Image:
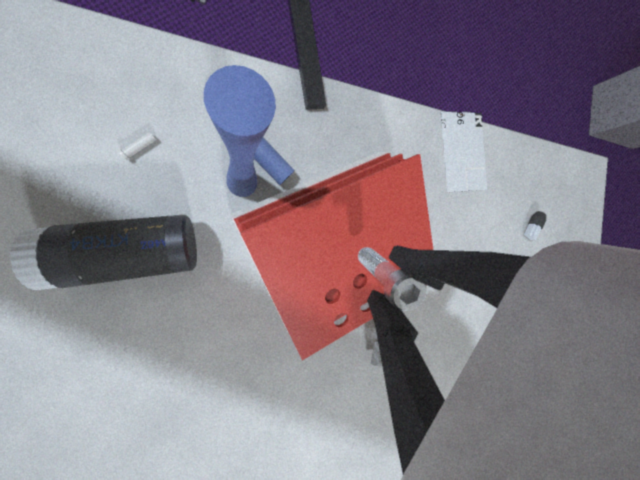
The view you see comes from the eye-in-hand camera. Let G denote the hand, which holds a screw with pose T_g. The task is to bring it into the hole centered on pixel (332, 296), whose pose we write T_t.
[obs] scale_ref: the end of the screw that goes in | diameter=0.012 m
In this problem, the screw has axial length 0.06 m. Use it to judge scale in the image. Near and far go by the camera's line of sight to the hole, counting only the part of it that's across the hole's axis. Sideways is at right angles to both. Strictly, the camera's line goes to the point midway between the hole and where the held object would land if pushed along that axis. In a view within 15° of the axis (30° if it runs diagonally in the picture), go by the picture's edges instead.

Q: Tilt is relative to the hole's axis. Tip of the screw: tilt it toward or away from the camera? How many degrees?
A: Toward, 12°

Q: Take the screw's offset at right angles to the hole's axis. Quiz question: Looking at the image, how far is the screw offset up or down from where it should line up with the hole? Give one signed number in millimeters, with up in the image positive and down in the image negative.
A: +37.7 mm

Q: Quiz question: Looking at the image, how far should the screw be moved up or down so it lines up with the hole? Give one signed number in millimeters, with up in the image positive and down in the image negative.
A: -37.7 mm
